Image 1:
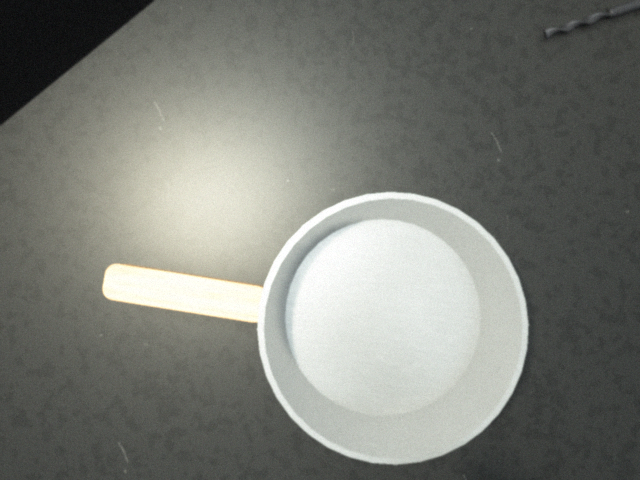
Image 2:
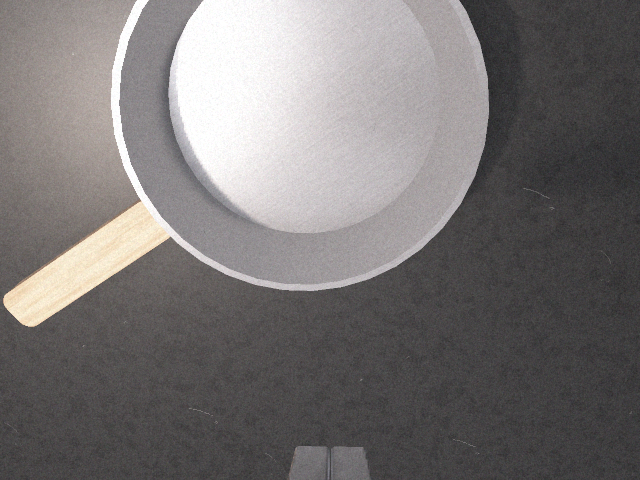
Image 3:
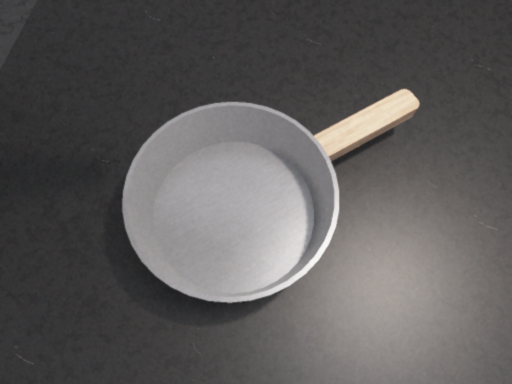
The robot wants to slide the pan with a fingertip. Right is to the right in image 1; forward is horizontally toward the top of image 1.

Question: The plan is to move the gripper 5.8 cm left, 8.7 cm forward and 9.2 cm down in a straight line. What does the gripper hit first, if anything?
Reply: Nothing
